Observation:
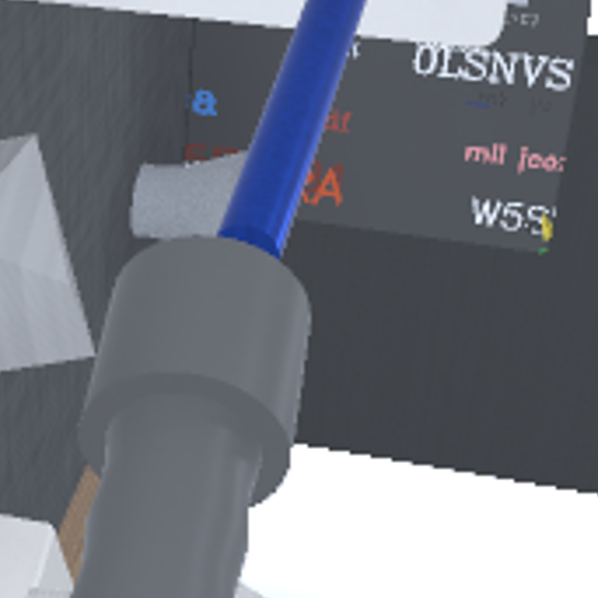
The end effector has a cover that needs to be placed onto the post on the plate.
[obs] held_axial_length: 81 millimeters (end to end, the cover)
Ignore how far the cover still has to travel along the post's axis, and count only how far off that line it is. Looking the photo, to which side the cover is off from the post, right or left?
Left
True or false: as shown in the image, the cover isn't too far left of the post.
False
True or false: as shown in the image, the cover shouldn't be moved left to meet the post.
True
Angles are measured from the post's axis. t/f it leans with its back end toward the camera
false
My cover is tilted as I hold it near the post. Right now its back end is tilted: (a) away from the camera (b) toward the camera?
a
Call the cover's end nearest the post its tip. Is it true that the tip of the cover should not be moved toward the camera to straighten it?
Yes
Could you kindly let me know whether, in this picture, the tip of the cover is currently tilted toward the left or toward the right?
The tip is tilted toward the left.
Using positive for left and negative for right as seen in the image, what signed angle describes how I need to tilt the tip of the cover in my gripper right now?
-6°
